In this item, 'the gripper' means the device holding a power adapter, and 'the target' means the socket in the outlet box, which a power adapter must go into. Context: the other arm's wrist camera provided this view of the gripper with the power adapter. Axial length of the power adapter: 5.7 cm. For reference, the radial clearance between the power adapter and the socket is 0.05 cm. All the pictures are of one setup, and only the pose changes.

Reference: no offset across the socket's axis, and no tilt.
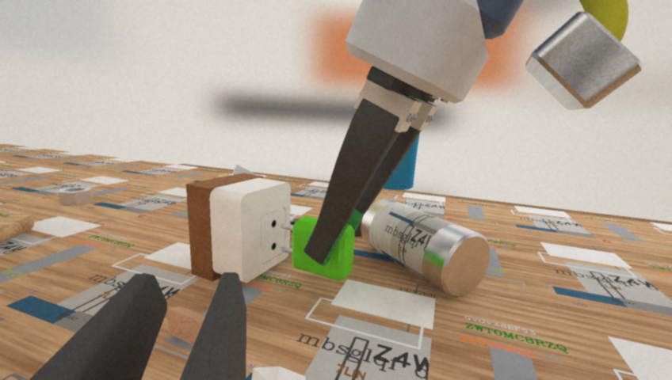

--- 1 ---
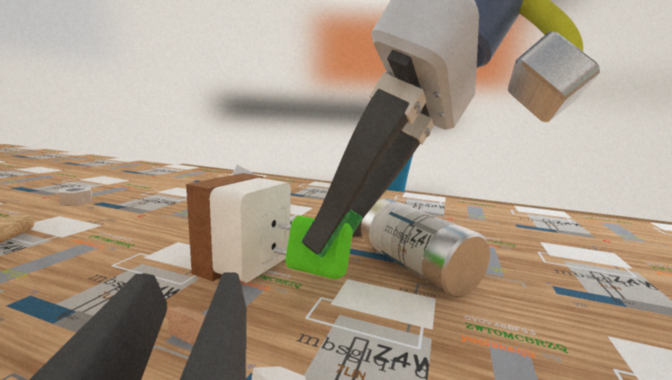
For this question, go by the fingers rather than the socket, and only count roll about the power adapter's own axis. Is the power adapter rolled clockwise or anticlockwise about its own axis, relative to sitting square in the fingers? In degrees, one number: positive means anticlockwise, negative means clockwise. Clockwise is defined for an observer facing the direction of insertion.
0

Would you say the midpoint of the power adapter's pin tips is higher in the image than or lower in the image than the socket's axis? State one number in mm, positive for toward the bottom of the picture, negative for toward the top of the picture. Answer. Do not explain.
1.4

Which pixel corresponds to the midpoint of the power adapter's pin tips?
[276, 237]

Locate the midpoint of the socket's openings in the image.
[273, 235]

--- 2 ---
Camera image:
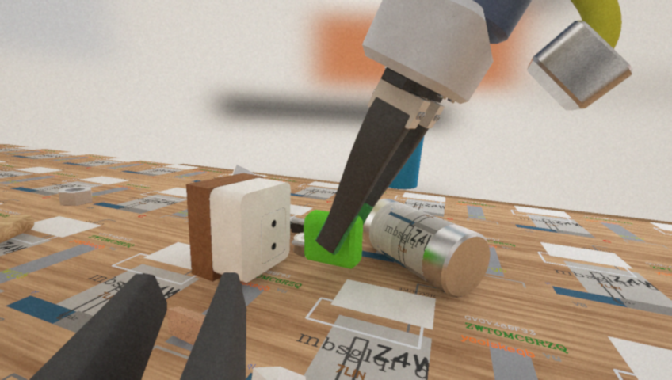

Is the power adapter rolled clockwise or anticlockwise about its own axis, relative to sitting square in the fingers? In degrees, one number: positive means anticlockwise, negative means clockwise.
0

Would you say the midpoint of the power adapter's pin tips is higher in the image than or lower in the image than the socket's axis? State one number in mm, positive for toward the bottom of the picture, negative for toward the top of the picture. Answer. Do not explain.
-6.6

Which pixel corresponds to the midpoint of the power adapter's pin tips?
[292, 231]

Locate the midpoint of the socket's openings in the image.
[273, 235]
